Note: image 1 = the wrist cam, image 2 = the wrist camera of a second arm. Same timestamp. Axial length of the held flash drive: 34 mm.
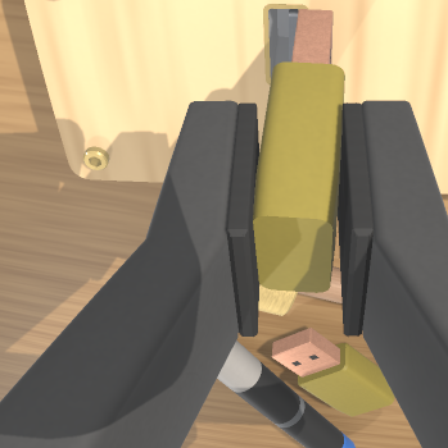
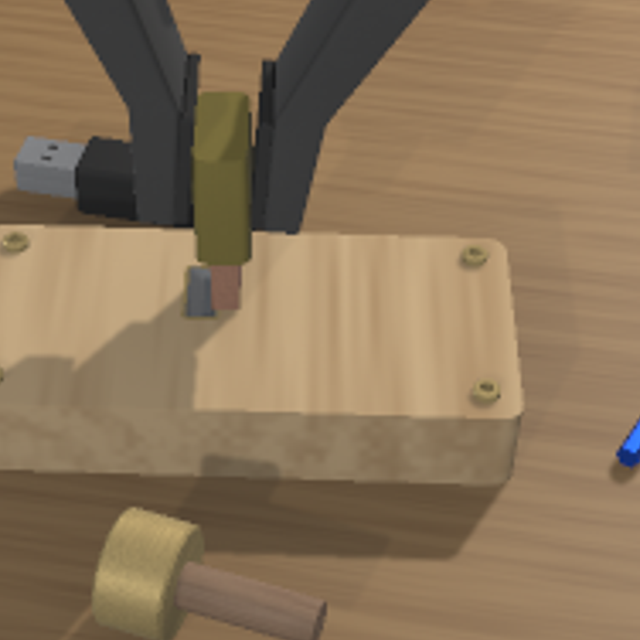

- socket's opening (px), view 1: (286, 46)
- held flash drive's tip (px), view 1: (315, 42)
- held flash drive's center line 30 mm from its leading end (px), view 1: (296, 226)
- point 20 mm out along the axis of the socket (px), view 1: (274, 142)
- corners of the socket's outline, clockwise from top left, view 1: (268, 8), (304, 9), (304, 82), (270, 81)
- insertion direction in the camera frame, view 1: [0.06, -0.71, 0.71]
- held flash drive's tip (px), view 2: (227, 282)
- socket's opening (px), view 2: (202, 292)
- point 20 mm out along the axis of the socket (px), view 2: (201, 192)
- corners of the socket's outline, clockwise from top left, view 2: (189, 267), (218, 268), (215, 317), (185, 316)
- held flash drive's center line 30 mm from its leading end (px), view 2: (222, 145)
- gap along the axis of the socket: 1.0 mm
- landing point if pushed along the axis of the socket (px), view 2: (227, 287)
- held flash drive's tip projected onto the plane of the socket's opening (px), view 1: (316, 38)
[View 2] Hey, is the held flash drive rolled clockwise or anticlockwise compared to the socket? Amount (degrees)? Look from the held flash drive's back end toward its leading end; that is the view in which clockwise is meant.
0°
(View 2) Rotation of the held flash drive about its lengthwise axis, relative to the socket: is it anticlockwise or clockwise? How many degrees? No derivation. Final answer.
0°
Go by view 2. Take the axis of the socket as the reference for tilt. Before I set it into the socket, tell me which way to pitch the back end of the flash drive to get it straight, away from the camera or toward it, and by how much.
Away from the camera by 8°
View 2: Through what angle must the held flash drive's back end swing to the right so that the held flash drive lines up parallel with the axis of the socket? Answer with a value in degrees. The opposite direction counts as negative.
2
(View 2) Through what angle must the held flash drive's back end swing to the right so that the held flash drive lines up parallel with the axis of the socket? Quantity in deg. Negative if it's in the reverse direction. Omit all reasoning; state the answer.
2
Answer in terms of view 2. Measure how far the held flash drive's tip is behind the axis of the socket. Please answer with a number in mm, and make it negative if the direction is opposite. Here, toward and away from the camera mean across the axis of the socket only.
1.3
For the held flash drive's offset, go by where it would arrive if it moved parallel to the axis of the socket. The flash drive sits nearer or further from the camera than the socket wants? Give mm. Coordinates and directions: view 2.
Further, 1.3 mm.
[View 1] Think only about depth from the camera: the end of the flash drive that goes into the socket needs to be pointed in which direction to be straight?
Away from the camera
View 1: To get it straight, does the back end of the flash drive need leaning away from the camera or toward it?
Toward the camera
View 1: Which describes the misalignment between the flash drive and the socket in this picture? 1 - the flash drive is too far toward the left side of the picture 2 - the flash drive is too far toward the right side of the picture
2
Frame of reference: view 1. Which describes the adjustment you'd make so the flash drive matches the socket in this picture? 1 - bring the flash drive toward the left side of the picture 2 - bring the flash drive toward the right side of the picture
1
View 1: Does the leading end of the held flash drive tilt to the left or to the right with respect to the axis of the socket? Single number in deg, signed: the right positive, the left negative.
1
